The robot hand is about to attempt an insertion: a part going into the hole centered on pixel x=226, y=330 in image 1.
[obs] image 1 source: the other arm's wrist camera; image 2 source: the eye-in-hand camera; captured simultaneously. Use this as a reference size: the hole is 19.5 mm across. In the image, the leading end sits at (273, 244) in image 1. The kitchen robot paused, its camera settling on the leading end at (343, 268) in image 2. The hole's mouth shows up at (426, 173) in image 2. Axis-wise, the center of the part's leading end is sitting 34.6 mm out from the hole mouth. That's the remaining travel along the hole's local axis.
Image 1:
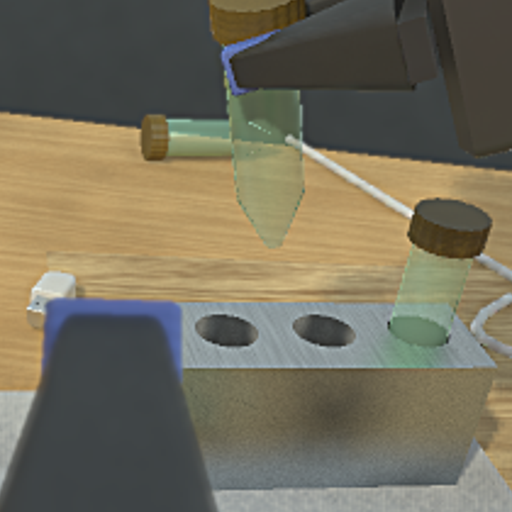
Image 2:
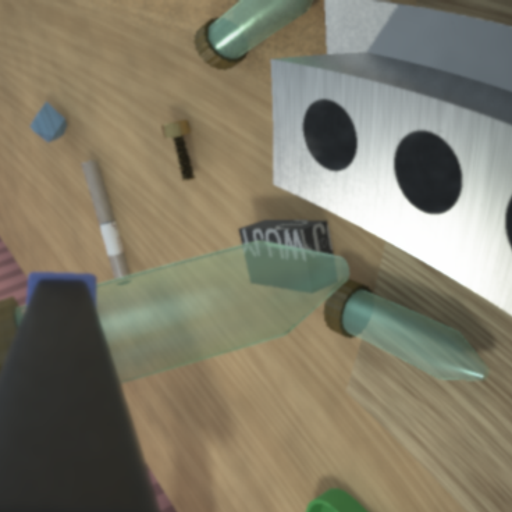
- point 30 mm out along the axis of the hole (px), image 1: (243, 239)
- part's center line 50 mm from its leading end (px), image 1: (261, 73)
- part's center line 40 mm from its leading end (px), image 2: (148, 322)
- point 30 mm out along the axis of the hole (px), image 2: (346, 197)
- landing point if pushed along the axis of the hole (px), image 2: (435, 228)
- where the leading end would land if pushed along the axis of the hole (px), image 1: (251, 351)

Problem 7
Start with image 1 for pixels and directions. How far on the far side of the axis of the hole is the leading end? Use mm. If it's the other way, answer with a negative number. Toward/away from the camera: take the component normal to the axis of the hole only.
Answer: -9.6

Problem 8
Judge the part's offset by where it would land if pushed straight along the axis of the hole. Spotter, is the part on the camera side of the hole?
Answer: Yes

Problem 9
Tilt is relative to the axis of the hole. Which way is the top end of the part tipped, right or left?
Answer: It's tipped left.

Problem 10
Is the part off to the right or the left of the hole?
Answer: It's off to the right.

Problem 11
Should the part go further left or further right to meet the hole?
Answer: left

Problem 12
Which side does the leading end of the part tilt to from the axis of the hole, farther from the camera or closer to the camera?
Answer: farther
